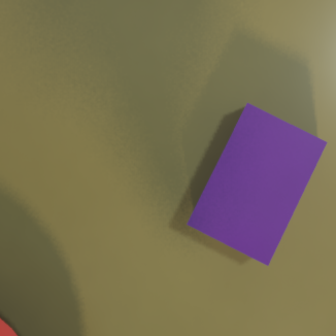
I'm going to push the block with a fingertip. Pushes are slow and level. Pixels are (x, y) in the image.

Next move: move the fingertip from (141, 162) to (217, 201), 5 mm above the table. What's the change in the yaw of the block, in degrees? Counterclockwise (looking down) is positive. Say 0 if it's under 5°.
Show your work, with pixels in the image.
In the image, it goes mostly right.
The center of mass is at (256, 179).
The push's line passes below the center of mass.
Pushing right, below the center of mass, turns it counterclockwise.
Answer: 26
